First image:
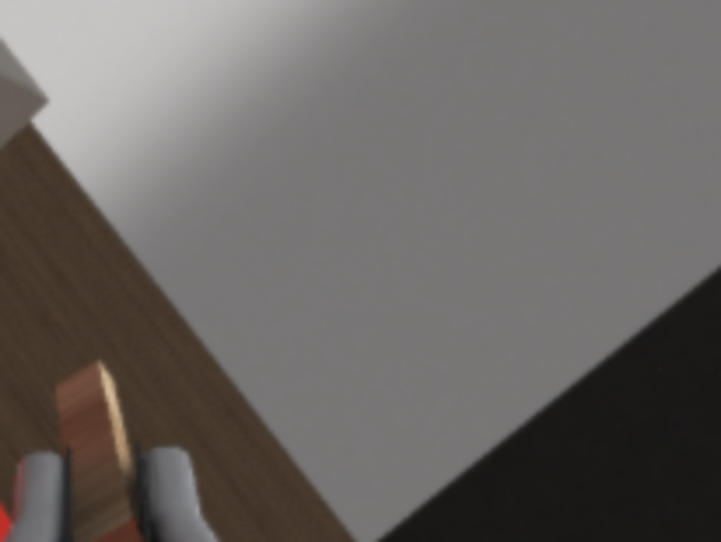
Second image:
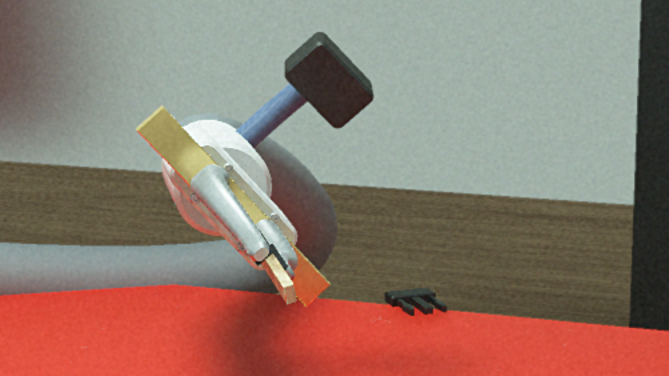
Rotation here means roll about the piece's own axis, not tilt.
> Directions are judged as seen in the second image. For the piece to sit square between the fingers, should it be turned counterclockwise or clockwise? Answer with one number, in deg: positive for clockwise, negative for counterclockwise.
-29

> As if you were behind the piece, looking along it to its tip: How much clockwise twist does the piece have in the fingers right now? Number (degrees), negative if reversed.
-29

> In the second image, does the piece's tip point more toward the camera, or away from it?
toward

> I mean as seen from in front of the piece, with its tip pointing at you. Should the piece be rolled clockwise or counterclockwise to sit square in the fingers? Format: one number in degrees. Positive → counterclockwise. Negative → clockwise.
29

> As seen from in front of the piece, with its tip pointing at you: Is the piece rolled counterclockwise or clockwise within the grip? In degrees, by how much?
29 degrees clockwise
